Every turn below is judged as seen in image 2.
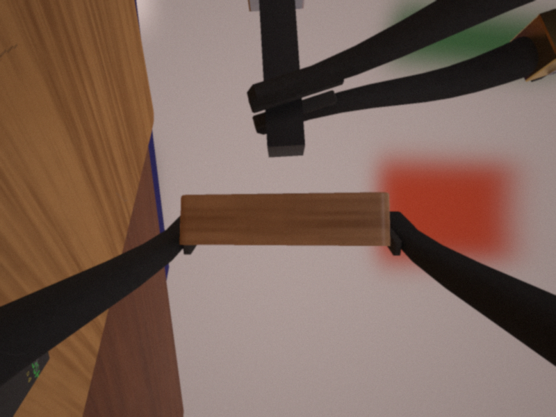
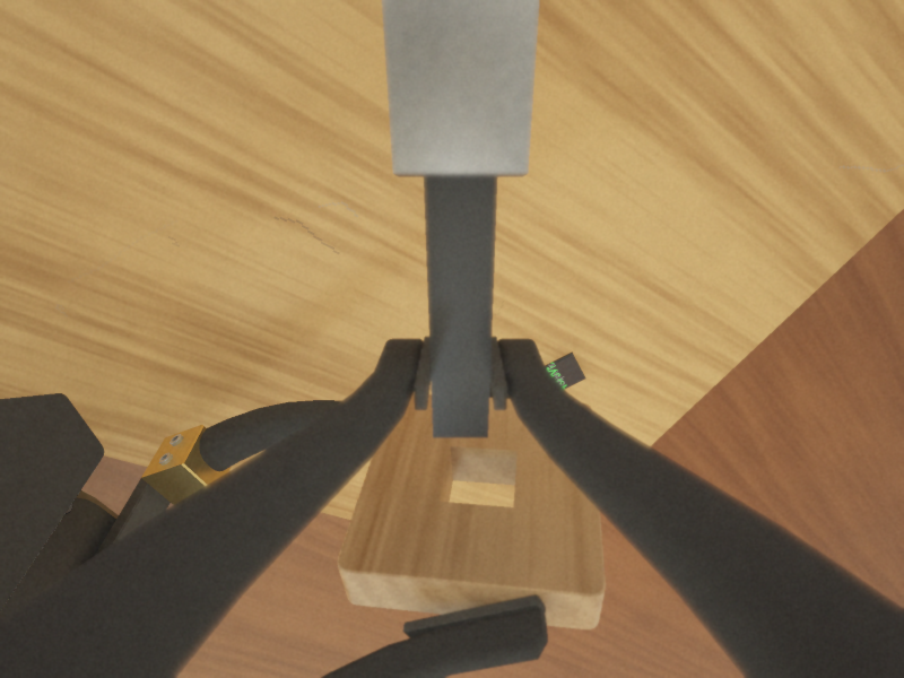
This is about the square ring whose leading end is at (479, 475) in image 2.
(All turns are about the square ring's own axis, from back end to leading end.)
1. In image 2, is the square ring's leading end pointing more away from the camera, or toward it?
Toward
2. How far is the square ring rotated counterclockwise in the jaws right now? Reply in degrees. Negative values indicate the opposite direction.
-6
